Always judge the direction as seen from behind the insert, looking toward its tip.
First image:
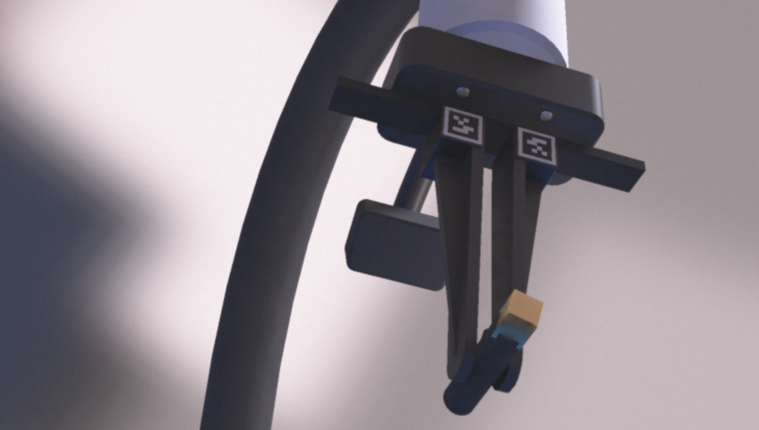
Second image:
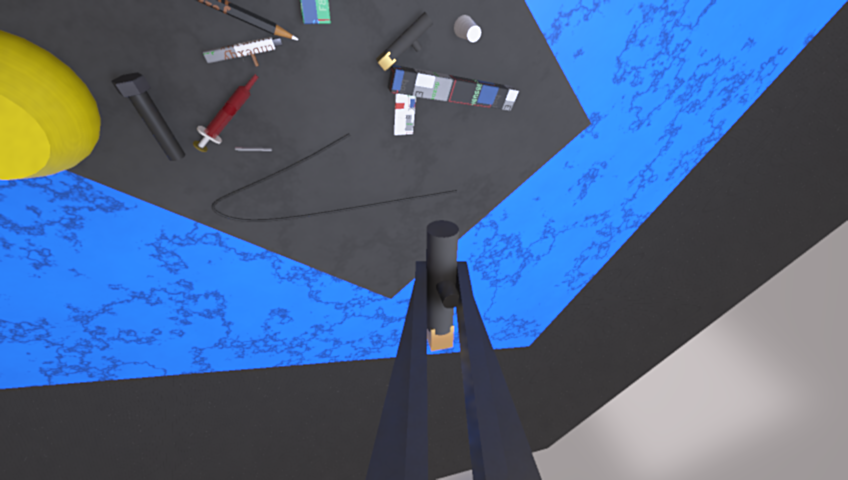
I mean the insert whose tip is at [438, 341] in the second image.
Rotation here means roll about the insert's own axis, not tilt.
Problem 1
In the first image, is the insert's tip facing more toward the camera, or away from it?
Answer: Toward

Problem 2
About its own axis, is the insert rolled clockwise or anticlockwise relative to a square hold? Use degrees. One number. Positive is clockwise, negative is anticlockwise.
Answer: -14
